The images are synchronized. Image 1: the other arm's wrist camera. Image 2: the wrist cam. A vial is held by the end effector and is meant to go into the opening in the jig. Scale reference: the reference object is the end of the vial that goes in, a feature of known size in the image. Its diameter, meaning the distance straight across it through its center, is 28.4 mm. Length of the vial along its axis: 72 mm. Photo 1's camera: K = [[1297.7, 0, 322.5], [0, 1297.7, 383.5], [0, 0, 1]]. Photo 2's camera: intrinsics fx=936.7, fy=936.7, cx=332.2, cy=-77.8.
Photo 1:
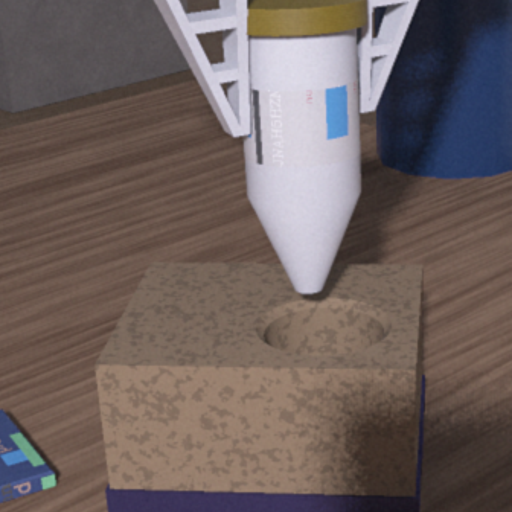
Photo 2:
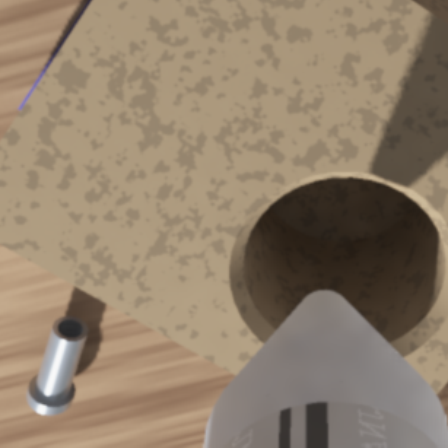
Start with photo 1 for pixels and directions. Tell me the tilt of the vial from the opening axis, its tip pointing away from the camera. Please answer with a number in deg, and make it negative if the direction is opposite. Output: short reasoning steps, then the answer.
Tip at (308, 288)
50 mm back along its center line: (299, 93)
If it were straight, that would be at (301, 96)
The difference has a component of 3.4 px further from the camera
At about 1.1 px/mm, that's 3.4 / 1.1 = 3.1 mm
Its tail end leans asin(3.1 / 50) = 4° that way, so its tip points nearer to the camera
So: -4

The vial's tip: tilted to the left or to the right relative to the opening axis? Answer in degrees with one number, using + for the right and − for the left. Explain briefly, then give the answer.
Tip at (308, 288)
50 mm back along its center line: (299, 93)
If it were straight, that would be at (301, 96)
The difference has a component of 2.2 px to the left
At about 4.17 px/mm, that's 2.2 / 4.17 = 0.5 mm
Its tail end leans asin(0.5 / 50) = 1° that way, so its tip points to the right
So: 1

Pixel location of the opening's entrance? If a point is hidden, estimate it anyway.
(323, 325)

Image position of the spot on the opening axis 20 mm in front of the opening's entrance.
(321, 253)

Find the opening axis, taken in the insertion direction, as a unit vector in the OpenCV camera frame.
[0.03, 0.89, 0.46]

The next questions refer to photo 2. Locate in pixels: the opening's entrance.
(344, 275)

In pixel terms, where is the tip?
(324, 312)

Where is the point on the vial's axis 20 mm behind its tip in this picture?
(326, 413)

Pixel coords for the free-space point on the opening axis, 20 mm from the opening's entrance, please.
(347, 369)

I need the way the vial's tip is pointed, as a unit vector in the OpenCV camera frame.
[-0.02, -0.21, 0.98]

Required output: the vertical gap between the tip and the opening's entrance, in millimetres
10.6 mm

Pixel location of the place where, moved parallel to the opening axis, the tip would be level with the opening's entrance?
(324, 266)

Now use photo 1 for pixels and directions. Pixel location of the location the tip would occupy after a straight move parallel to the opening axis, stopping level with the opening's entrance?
(310, 326)
